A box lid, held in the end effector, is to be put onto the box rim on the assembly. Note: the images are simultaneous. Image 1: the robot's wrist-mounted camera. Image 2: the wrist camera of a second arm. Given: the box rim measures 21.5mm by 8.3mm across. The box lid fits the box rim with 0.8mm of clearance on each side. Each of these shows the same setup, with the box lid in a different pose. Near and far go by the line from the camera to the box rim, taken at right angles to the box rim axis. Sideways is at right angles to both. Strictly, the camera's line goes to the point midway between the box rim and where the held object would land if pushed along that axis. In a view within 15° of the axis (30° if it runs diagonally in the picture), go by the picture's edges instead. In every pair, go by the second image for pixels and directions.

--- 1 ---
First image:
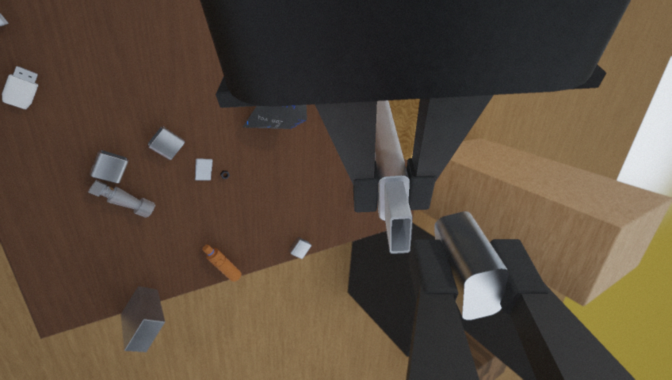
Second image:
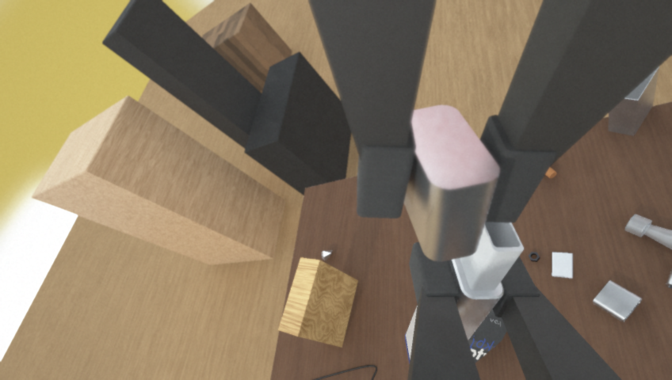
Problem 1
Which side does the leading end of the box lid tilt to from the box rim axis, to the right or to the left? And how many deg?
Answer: Right, 7 degrees
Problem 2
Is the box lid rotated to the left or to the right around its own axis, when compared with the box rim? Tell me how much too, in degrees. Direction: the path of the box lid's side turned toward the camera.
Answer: Right, 6 degrees
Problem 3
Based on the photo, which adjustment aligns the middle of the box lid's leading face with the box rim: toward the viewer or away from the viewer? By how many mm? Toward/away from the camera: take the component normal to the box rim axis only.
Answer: Away, 13 mm
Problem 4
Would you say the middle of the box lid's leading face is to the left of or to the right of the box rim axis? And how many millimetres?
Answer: Left, 14 mm
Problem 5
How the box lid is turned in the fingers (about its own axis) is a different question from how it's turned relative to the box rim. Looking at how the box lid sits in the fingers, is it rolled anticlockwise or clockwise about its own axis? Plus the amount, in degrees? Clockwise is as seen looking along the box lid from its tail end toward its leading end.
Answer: Anticlockwise, 11 degrees
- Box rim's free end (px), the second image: x=495, y=219
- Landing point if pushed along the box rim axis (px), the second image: x=432, y=228
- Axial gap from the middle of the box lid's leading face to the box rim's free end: 5 mm

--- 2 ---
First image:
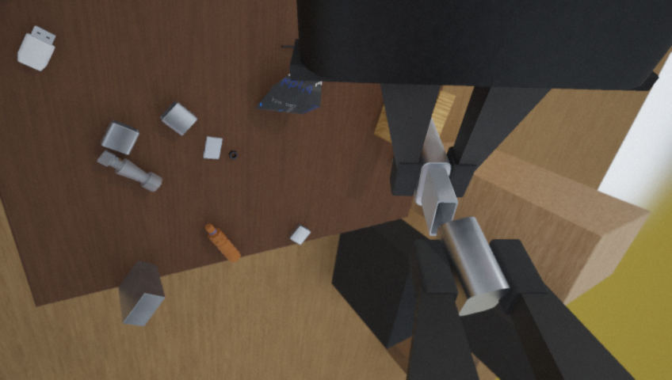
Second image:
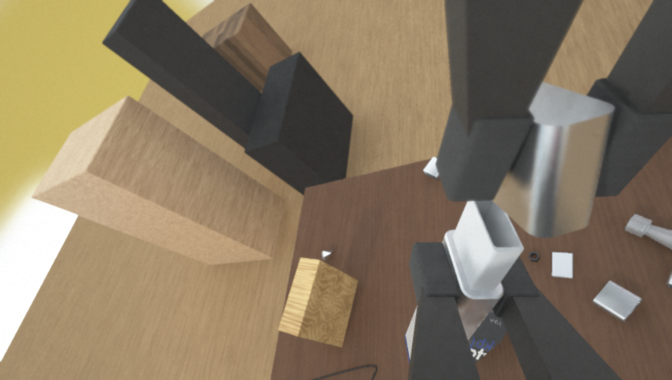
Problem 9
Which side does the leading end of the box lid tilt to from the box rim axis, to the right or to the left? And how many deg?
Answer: Right, 19 degrees
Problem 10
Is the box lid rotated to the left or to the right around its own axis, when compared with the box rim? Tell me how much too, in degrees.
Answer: Right, 9 degrees
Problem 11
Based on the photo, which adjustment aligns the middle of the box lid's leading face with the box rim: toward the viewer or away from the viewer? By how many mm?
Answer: Away, 4 mm
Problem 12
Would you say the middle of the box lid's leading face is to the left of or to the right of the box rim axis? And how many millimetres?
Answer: Right, 4 mm
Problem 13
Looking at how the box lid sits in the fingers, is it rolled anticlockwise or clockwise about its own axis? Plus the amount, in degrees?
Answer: Anticlockwise, 8 degrees
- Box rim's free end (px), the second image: x=495, y=219
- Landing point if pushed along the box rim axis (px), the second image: x=505, y=235
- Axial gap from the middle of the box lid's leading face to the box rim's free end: 14 mm

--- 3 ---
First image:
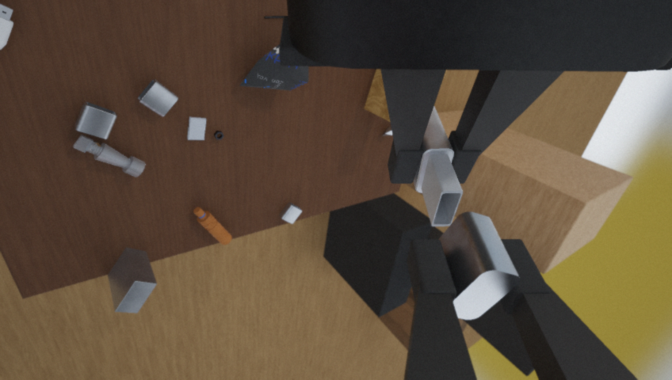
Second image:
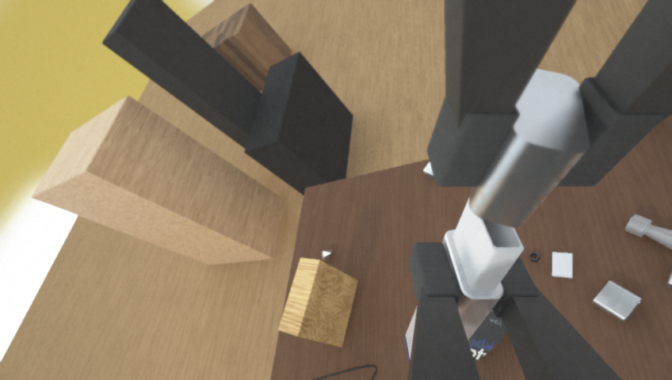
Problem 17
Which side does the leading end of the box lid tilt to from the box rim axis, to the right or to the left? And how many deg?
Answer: Left, 5 degrees
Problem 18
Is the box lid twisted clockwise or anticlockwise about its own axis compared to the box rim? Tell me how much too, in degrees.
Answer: Clockwise, 21 degrees
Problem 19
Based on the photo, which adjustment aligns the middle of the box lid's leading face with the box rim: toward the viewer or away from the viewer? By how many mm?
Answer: Toward, 1 mm
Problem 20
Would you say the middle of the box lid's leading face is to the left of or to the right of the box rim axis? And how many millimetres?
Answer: Left, 4 mm
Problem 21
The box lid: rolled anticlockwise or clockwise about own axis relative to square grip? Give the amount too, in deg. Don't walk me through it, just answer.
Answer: Clockwise, 21 degrees
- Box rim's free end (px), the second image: x=495, y=219
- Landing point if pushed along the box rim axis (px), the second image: x=483, y=211
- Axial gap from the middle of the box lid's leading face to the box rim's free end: 12 mm

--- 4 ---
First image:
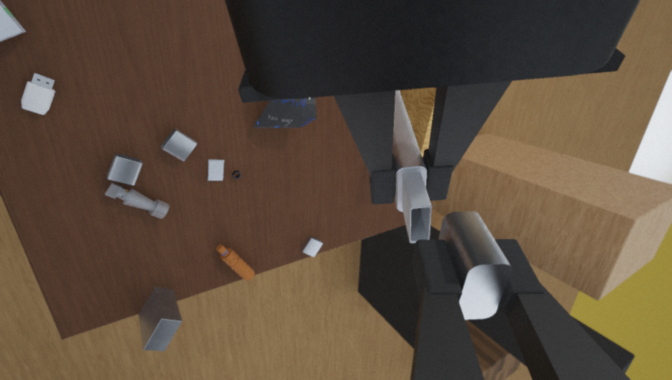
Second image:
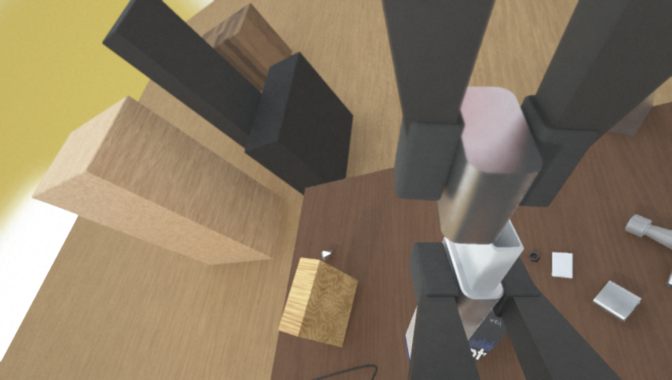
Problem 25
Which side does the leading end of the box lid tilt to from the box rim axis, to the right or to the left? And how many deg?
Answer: 0 degrees
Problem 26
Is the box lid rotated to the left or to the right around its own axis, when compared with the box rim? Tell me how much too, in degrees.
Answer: Left, 6 degrees
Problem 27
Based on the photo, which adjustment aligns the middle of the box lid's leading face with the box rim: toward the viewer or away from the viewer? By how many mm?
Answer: Away, 7 mm
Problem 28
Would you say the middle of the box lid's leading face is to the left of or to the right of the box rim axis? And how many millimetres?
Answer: Left, 10 mm
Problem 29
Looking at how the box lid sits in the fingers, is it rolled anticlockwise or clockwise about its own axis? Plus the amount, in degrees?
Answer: 0 degrees
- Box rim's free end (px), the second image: x=495, y=219
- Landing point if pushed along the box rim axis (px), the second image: x=454, y=221
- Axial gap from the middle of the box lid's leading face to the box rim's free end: 9 mm
